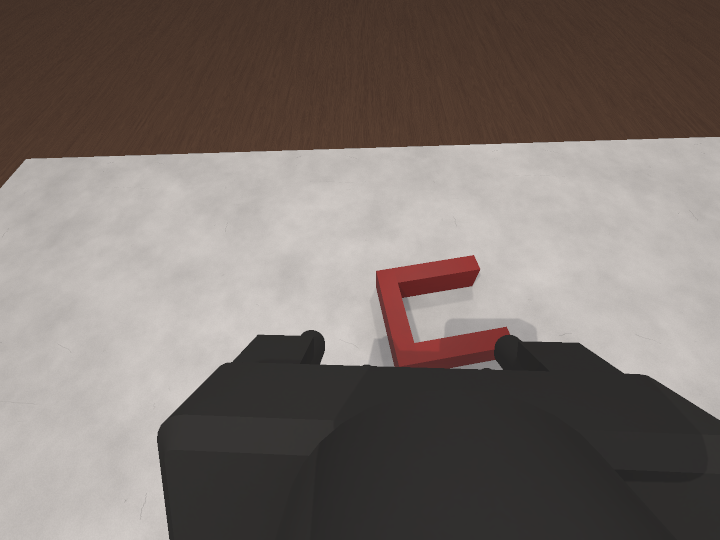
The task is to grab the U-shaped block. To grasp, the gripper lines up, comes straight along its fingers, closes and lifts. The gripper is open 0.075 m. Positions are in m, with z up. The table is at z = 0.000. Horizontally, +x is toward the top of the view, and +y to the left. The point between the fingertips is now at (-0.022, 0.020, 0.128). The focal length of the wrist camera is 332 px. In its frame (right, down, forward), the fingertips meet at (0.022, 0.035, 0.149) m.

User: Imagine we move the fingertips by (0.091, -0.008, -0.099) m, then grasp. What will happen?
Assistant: It's held firmly, and lifts cleanly.
